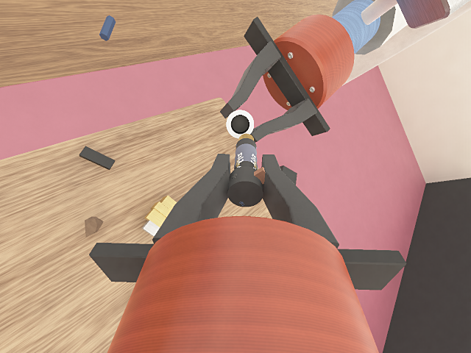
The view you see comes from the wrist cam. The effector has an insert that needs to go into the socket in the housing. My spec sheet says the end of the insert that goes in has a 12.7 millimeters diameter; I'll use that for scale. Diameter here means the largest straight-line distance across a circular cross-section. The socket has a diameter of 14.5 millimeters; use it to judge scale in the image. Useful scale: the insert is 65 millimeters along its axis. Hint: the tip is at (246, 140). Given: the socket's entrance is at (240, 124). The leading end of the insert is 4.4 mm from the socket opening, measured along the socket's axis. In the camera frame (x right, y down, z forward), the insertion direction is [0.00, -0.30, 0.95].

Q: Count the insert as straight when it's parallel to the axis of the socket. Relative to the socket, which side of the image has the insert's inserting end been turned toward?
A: Right
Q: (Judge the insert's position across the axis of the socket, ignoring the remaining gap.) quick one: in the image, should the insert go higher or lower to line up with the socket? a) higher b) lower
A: a
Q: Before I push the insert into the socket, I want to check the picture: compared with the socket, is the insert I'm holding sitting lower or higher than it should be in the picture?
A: lower
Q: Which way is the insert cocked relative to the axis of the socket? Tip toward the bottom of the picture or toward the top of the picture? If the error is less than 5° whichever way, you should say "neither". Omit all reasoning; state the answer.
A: up
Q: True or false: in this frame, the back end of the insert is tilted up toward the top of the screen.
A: False
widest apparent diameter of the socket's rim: 18 px
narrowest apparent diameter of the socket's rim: 18 px
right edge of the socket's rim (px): (249, 124)
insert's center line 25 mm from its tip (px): (245, 157)
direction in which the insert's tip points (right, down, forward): [0.03, -0.63, 0.78]
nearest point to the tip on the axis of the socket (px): (240, 124)
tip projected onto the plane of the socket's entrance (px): (246, 139)
